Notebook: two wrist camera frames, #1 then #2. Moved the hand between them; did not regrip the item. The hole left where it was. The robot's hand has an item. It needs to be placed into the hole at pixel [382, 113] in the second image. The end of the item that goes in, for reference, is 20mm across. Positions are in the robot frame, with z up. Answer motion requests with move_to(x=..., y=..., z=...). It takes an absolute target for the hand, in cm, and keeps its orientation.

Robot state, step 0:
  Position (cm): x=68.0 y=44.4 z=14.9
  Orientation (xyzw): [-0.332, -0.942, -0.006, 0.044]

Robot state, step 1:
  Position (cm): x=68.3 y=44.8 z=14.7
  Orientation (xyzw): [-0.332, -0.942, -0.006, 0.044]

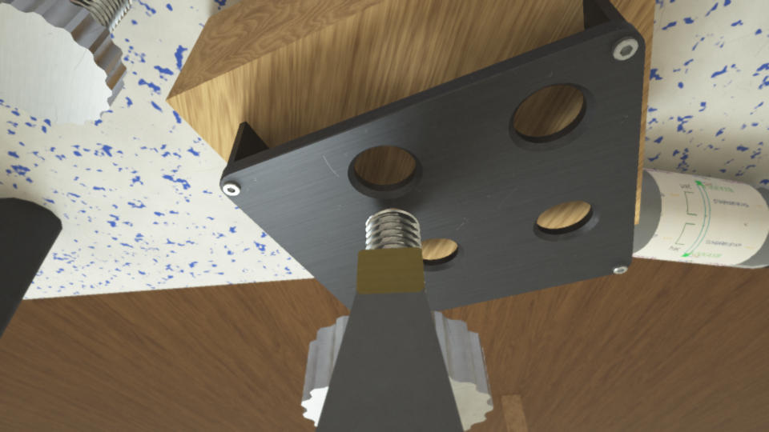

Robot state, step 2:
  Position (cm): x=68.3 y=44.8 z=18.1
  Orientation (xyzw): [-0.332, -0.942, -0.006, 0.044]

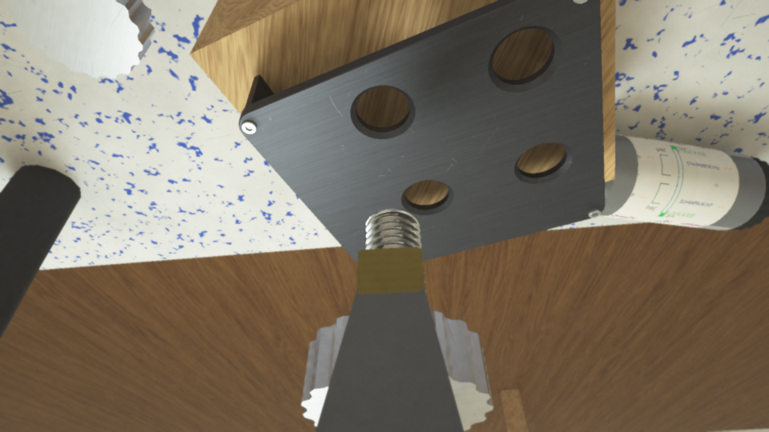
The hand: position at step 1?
x=68.3 y=44.8 z=14.7

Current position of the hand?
x=68.3 y=44.8 z=18.1

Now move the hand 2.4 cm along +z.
move_to(x=68.3, y=44.8, z=20.5)
